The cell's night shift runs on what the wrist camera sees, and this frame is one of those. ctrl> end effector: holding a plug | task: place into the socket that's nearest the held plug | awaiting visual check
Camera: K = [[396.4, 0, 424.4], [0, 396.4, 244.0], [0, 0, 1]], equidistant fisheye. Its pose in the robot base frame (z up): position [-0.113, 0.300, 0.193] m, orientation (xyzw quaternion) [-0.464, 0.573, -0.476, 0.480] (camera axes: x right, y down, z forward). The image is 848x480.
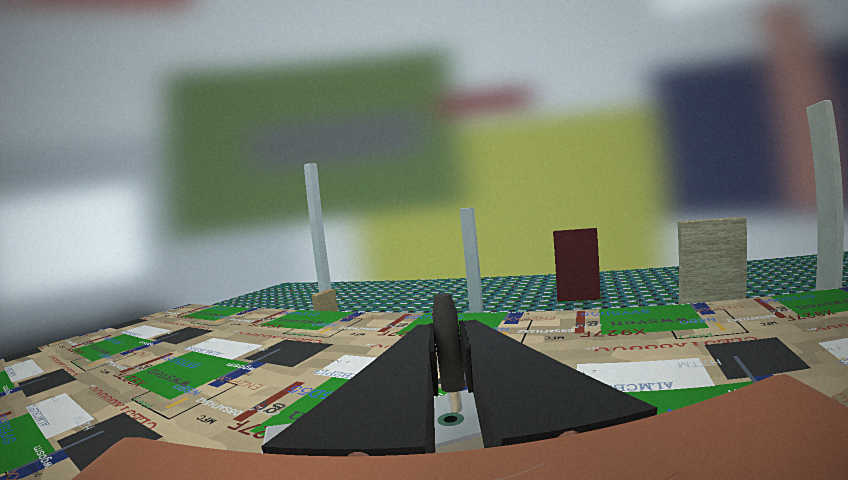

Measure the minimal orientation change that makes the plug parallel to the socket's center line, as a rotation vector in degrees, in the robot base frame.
[1, -1, 0]
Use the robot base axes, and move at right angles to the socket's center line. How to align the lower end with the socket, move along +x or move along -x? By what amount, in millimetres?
+x, 7 mm
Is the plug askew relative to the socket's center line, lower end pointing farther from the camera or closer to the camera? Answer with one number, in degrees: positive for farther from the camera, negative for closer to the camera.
-1.0
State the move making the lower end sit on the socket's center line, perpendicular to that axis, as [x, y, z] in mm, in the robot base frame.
[7.5, 1.7, 0.0]
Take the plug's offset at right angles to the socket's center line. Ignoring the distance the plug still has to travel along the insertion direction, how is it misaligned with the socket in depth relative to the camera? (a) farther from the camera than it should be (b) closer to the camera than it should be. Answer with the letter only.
b
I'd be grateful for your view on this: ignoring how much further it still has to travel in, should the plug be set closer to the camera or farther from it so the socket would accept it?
farther
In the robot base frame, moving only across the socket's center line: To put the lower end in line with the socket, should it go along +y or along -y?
+y
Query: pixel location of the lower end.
x=456, y=410
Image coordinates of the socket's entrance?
x=450, y=419
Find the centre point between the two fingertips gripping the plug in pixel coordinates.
x=447, y=341
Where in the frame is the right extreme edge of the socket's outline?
x=457, y=418
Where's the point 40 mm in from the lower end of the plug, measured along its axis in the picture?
x=445, y=318
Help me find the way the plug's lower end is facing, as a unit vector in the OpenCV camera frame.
[0.12, 0.99, 0.07]
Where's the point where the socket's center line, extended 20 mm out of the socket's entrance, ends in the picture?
x=446, y=378
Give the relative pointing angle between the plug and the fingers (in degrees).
91.9°
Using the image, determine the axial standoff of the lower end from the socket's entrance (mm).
8 mm
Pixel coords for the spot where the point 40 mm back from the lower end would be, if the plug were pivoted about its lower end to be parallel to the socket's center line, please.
x=446, y=318
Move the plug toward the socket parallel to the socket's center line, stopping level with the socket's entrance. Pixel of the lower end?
x=457, y=427
